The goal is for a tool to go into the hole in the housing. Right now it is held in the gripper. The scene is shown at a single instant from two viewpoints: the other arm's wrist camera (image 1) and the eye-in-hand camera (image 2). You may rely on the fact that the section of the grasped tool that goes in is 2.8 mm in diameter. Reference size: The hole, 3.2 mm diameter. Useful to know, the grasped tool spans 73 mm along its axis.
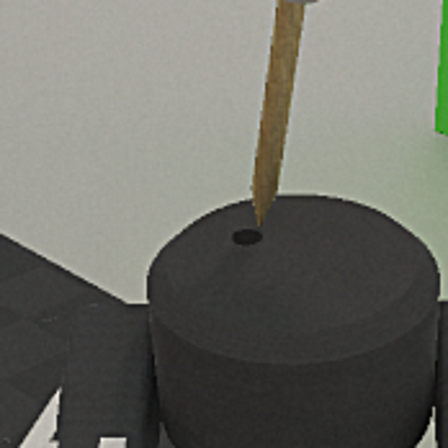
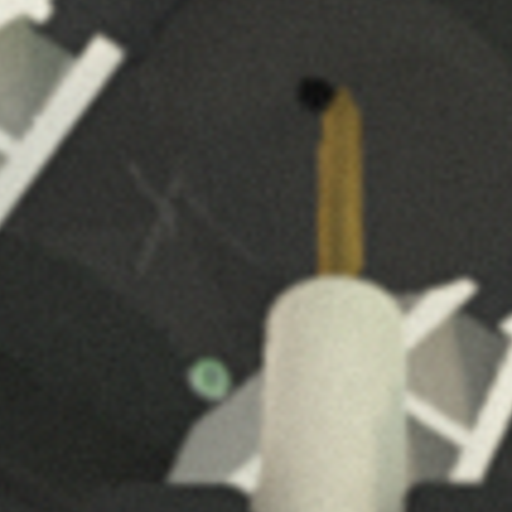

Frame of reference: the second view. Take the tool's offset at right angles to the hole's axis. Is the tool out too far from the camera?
No
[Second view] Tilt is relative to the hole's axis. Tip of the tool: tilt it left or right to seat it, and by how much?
Right by 11°
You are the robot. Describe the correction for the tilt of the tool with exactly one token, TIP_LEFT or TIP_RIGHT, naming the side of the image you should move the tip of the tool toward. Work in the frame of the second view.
TIP_RIGHT
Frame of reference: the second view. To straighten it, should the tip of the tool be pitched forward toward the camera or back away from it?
The tip should be pitched forward toward the camera.
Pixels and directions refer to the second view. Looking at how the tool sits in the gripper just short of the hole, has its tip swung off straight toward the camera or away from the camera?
Its tip has swung 4° away from the camera.
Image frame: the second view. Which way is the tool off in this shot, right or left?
It's off to the right.
